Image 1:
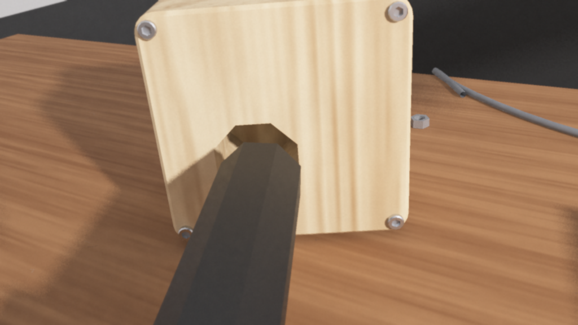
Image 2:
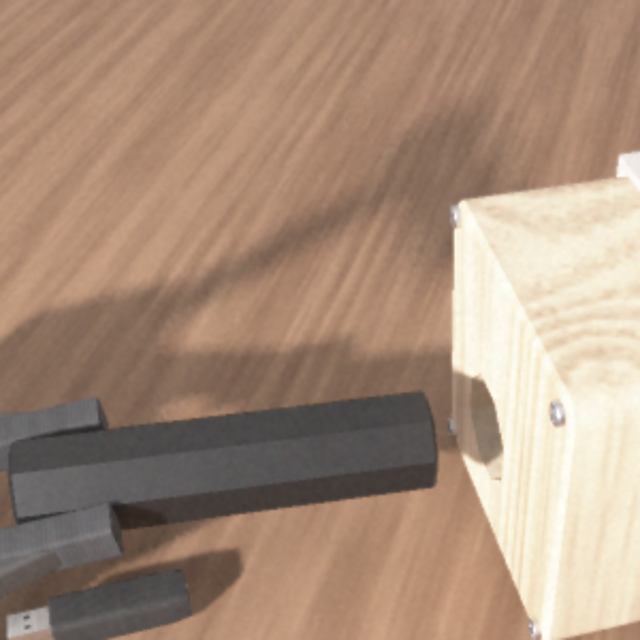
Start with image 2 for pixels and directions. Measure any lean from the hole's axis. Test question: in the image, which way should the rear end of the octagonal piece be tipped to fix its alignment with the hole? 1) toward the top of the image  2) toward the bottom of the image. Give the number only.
2

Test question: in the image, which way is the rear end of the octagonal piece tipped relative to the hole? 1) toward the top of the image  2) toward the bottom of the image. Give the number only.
1

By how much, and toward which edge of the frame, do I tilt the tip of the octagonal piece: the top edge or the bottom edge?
3° toward the top edge

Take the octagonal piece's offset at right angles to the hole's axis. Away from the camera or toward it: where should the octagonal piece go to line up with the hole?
Away from it
